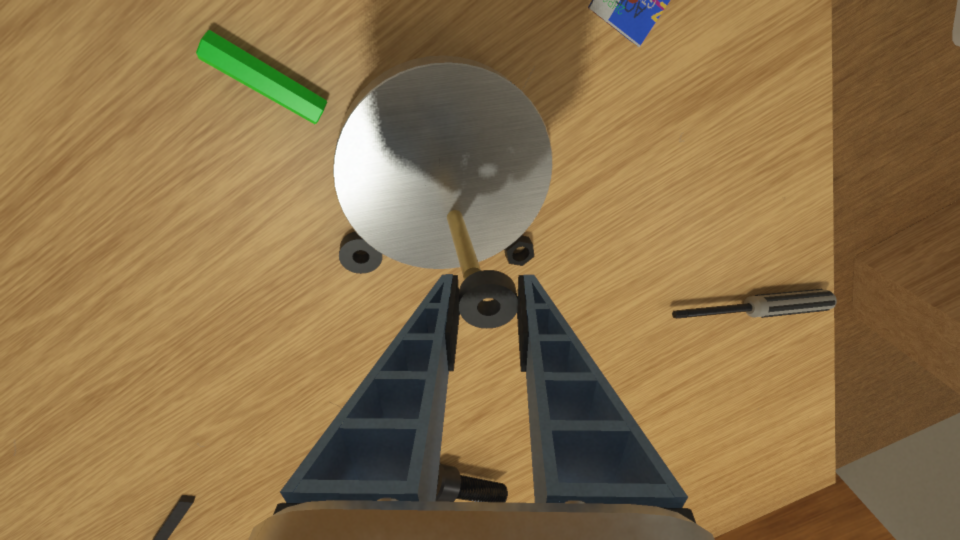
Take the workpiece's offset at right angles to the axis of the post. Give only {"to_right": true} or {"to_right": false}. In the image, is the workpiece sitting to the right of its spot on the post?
{"to_right": true}
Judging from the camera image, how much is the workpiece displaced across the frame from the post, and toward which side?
3.5 mm toward the right
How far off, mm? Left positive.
-3.5 mm
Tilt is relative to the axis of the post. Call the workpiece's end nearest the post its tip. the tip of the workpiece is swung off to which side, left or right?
right
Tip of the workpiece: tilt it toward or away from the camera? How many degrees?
Toward, 3°
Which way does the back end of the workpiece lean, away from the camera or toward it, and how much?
Toward the camera, 3 degrees.
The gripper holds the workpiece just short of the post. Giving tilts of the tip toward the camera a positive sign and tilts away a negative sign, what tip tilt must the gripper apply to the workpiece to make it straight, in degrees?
+3°
